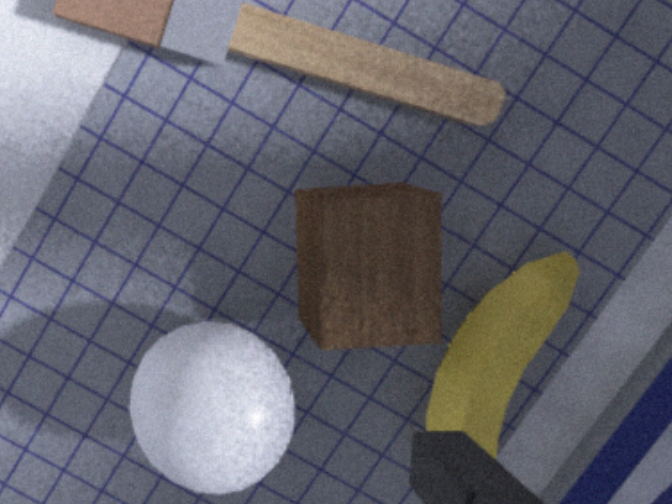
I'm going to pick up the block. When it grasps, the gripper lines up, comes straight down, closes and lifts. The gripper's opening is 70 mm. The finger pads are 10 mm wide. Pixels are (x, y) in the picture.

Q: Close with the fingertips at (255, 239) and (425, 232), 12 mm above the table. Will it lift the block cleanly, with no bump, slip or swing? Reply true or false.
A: true
